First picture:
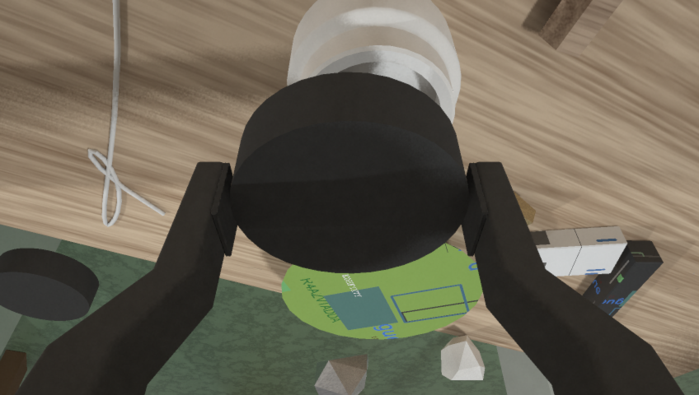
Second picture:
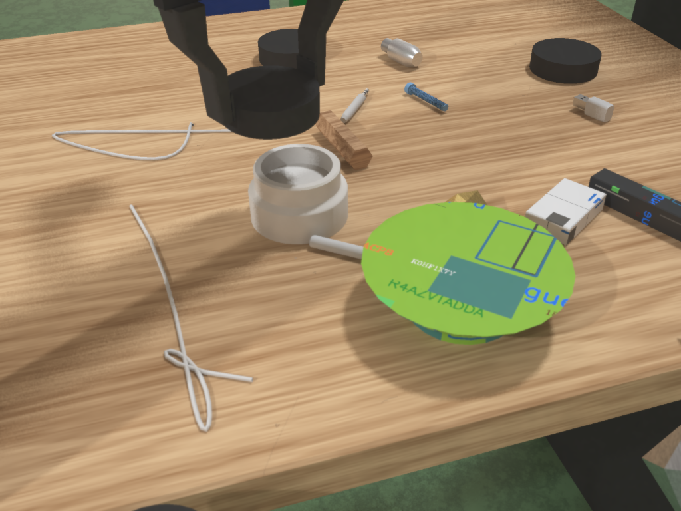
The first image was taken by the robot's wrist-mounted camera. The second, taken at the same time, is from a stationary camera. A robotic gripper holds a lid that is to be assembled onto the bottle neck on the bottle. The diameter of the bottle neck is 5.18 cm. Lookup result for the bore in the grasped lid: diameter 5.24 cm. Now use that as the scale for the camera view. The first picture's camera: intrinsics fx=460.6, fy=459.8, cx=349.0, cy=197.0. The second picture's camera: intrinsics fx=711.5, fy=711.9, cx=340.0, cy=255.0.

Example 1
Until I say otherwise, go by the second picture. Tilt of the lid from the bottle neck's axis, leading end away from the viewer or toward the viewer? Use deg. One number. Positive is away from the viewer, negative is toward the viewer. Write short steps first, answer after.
If it were straight, the lid would be seen about 63° from end-on
It's seen about 61° from end-on
Its rear end leans 63 - 61 = 2° toward the viewer, so its leading end points away from the viewer
So: 2

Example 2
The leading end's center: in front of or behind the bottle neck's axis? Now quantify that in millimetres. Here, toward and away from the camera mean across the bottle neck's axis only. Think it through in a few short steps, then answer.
The second picture: leading end at [270, 114], bottle neck at [296, 165]
The first picture: leading end at [349, 163], bottle neck at [375, 119]
Let g be the gap along the axis, d the offset away from the second picture's camera, and s the offset to the right in the second picture
s ≈ -13.3 mm
In the second picture it looks 29.1 mm out along the axis: 0.85 g + 0.52 d + 0.01 s = 29.1
In the first picture it looks 10.7 mm out along the axis: 0.62 g - 0.58 d + 0.53 s = 10.7
Solving: g = 32.1 mm, d = 3.7 mm
So: 3.7 mm behind
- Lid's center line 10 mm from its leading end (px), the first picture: [349, 191]
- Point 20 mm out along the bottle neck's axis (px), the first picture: [377, 161]
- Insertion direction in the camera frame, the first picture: [0.00, -0.74, 0.67]
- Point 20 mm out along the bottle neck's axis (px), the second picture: [295, 134]
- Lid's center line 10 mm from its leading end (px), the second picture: [269, 98]
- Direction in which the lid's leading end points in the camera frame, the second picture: [-0.02, 0.77, 0.64]
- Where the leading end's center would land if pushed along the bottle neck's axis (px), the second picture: [274, 163]
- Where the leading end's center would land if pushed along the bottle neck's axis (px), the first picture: [349, 91]

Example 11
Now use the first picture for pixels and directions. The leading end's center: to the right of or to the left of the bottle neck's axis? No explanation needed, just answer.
Left

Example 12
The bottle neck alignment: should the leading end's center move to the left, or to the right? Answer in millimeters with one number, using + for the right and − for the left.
7.9
